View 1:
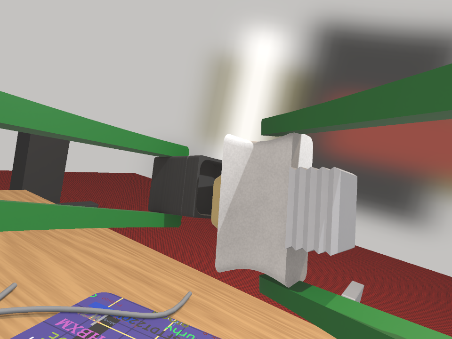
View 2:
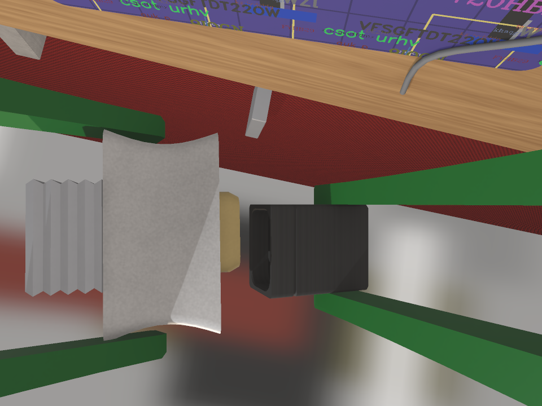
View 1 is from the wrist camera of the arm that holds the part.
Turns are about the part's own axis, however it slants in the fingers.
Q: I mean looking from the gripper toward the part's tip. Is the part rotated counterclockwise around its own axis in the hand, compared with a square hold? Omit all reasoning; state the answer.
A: No
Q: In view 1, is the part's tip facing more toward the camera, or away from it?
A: Away
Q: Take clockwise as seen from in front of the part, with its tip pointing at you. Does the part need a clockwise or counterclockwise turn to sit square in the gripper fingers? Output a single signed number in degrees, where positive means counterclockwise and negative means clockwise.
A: -6
